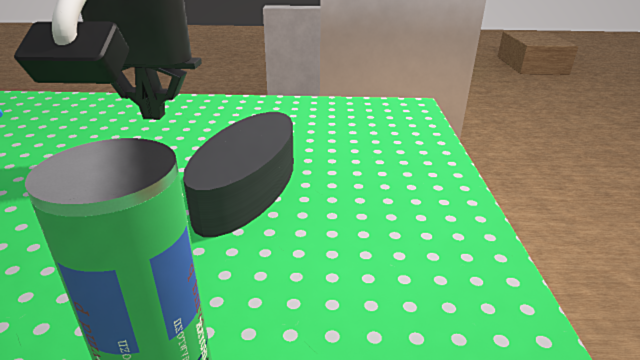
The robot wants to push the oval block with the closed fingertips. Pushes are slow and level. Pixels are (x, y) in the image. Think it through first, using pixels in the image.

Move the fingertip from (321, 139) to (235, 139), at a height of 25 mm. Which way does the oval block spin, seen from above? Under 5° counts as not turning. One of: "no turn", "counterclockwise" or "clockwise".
Center of mass: (246, 165)
Looking along the push, its line passes 53 mm right of the center of mass.
Pushing on the right turns it counterclockwise.
Answer: counterclockwise
